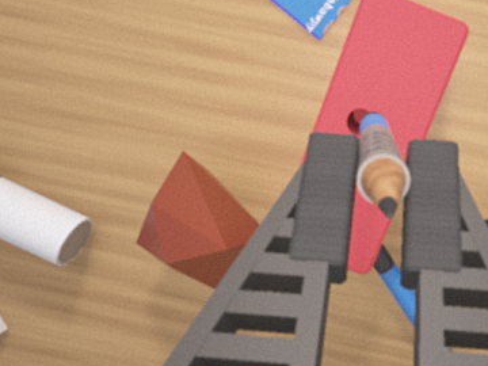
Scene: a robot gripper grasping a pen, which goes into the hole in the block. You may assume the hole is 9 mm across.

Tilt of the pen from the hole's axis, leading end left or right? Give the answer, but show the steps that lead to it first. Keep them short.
Leading end at (373, 123)
50 mm back along its center line: (377, 149)
If it were straight, that would be at (366, 147)
The difference has a component of 11.3 px right
At about 4.58 px/mm, that's 11.3 / 4.58 = 2.5 mm
Its back end leans asin(2.5 / 50) = 3° that way, so its leading end points left
=> left
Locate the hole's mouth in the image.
(360, 122)
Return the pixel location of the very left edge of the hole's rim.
(346, 122)
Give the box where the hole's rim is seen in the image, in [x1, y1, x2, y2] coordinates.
[346, 108, 374, 136]
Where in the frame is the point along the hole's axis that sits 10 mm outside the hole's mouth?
(358, 125)
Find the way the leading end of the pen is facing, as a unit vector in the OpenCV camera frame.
[-0.01, -0.19, 0.98]
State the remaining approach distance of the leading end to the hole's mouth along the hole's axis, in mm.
Hard to tell from nearly end-on: probably 0 to 8 mm. A side view would settle it.
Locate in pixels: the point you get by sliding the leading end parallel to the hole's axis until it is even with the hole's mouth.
(373, 123)
